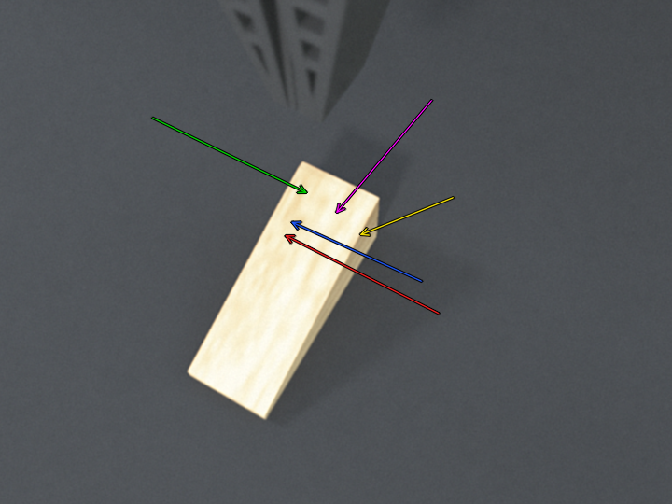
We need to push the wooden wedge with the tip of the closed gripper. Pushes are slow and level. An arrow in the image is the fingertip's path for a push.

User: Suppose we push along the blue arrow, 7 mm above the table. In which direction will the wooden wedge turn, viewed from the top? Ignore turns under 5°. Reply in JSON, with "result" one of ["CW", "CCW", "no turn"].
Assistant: {"result": "CCW"}
